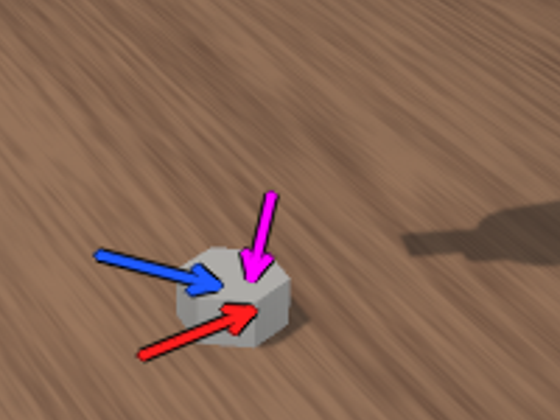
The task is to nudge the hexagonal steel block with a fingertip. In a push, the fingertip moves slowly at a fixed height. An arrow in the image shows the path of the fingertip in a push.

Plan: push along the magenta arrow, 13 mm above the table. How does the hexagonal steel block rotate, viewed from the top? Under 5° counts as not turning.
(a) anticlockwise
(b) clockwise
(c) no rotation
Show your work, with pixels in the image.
The push goes from (271, 195) to (251, 277).
In the image, it goes mostly down.
The center of mass is at (232, 296). Projected to the push's height, it's at (232, 287).
The push's line passes right of the center of mass.
Pushing down, right of the center of mass, turns it clockwise.
Answer: b
